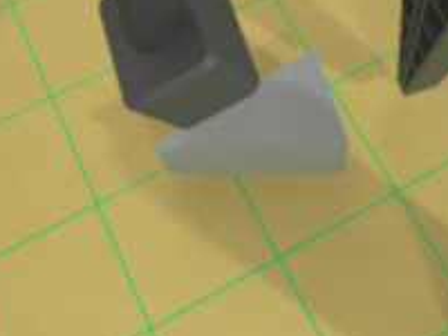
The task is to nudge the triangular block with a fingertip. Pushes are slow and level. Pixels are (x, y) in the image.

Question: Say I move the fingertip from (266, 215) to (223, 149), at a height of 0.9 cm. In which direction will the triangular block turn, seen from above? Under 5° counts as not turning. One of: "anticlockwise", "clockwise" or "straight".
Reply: clockwise
